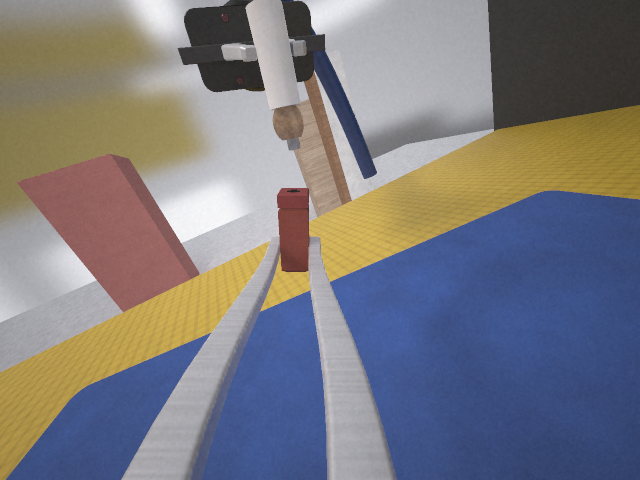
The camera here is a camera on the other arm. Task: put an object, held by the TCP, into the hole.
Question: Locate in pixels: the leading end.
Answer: [294, 149]

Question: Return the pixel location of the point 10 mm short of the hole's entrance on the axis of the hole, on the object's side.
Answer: [292, 168]

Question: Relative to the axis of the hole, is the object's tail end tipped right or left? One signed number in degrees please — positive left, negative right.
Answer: 11

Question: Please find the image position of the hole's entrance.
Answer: [293, 191]

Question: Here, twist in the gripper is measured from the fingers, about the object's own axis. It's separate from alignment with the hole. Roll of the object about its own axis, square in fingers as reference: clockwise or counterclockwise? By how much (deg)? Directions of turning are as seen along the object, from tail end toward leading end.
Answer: Hard to tell from this view: somewhere between 28 degrees clockwise and 11 degrees counterclockwise. I'd look again from closer, or from another side.

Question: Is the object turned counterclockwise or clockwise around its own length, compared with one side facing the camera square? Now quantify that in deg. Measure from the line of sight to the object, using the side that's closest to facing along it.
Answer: Can't tell exactly from this view: somewhere between 32 degrees clockwise and 7 degrees counterclockwise. I'd look again from closer, or from another side.

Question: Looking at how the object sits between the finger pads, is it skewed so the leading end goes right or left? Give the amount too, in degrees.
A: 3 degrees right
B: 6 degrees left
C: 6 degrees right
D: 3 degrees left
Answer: A

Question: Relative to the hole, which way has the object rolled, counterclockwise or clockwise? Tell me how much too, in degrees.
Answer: Can't tell exactly from this view: probably between 21 degrees clockwise and 18 degrees counterclockwise. A closer look or another angle would help.

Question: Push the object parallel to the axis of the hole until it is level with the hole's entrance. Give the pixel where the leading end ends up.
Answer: [296, 186]

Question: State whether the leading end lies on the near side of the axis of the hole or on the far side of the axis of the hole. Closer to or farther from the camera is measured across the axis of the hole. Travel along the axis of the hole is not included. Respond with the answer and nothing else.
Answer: Far side
